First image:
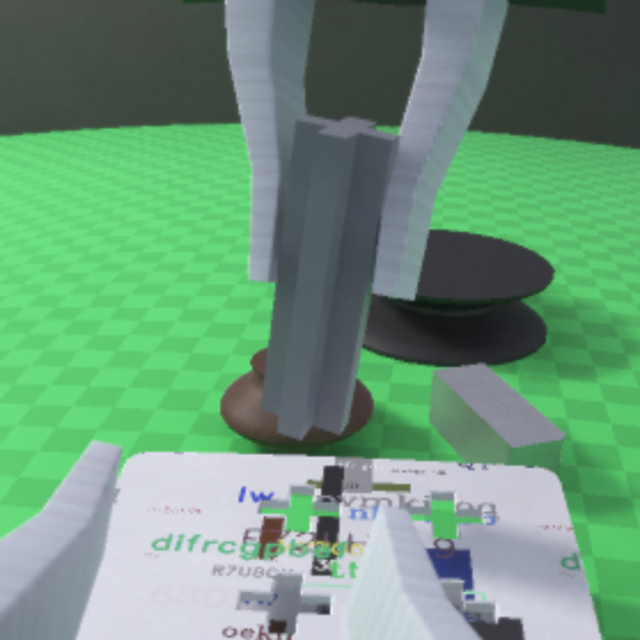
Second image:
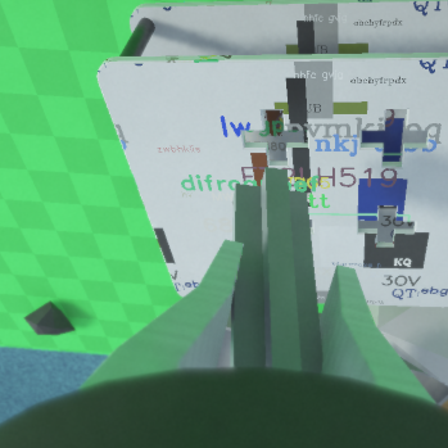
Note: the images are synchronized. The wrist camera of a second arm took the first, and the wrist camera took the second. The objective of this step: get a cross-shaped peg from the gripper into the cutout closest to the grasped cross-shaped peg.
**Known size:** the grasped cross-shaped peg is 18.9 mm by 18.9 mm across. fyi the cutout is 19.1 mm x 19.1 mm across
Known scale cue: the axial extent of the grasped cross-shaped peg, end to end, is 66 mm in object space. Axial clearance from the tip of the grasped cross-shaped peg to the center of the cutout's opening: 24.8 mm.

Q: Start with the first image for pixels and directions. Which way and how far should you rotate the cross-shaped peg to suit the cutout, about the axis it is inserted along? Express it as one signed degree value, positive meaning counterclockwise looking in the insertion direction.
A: +16°
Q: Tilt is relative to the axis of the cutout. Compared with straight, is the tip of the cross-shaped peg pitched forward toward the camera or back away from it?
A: The tip is pitched back away from the camera.
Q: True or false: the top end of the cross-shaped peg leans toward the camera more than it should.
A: True
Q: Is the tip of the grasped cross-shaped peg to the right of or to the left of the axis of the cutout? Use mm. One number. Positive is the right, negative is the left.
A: 1.3
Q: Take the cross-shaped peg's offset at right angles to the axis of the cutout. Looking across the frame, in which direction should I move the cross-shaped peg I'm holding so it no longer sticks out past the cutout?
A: To the left.
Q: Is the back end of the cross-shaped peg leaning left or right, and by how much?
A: Right, 8°
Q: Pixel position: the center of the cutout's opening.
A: [299, 507]
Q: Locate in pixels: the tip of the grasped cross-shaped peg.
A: [304, 416]
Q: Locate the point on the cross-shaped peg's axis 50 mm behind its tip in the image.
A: [336, 204]
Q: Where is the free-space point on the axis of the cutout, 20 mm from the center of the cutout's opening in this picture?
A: [298, 434]
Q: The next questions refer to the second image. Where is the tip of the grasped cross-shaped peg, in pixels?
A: [269, 195]
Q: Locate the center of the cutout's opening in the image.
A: [275, 139]
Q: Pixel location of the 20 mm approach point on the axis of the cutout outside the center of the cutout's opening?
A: [267, 184]
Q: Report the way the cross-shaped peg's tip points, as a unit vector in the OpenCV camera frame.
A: [-0.07, -0.81, 0.58]
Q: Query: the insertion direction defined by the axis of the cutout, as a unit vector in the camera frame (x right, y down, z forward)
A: [0.08, -0.79, 0.61]
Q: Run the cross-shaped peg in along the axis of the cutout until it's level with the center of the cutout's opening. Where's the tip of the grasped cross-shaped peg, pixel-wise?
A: [279, 140]
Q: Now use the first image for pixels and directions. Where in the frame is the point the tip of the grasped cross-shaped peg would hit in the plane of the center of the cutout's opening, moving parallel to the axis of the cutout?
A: [305, 507]
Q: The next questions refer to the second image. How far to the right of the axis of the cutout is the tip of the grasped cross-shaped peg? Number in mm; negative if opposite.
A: 1.3
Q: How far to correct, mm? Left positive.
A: 1.3 mm
